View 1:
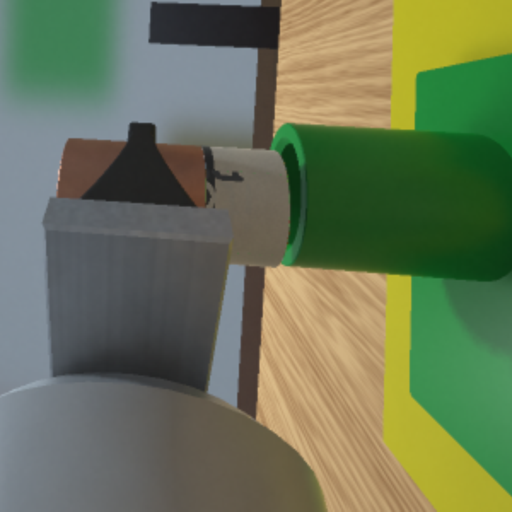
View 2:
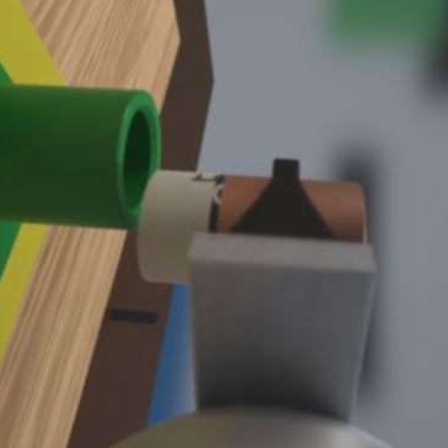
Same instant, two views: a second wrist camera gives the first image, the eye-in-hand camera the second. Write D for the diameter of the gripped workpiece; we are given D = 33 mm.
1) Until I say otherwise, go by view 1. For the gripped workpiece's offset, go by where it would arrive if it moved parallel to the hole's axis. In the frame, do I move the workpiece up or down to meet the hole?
up
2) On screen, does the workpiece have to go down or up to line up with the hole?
Up
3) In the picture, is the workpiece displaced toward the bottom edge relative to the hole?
Yes
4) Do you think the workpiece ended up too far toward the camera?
Yes
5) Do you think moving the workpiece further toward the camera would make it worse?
Yes
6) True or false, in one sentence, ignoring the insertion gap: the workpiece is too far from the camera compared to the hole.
False, it is not too far from the camera.
